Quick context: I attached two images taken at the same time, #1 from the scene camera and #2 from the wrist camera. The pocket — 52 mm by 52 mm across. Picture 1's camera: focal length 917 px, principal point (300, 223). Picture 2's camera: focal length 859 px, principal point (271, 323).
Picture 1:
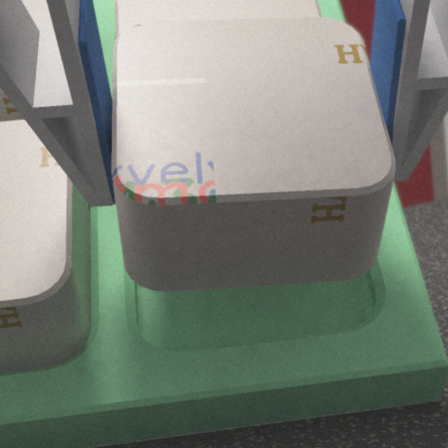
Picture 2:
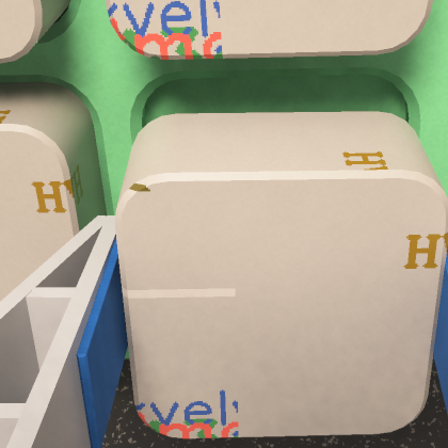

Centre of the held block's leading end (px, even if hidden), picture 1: (245, 192)
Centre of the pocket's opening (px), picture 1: (247, 239)
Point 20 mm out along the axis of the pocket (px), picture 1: (244, 179)
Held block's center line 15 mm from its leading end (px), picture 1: (246, 142)
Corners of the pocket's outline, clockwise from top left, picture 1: (128, 169), (340, 147), (384, 319), (136, 350)
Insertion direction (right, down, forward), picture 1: [-0.01, 0.65, 0.76]
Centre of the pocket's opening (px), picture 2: (276, 206)
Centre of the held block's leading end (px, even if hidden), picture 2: (276, 242)
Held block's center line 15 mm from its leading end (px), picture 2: (279, 283)
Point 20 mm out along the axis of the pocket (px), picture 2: (275, 253)
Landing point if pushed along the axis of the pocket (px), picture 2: (276, 206)
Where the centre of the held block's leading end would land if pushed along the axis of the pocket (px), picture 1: (247, 239)
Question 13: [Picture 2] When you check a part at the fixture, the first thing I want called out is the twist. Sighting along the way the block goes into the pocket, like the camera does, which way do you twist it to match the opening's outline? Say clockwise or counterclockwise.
counterclockwise
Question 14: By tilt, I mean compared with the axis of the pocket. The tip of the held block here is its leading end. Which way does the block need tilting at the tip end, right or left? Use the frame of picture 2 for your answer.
Right
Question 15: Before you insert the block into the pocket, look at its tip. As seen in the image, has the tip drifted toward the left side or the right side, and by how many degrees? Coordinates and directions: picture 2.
The left side, 3 degrees
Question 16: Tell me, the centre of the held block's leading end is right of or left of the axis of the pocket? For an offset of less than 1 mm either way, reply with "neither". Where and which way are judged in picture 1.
neither
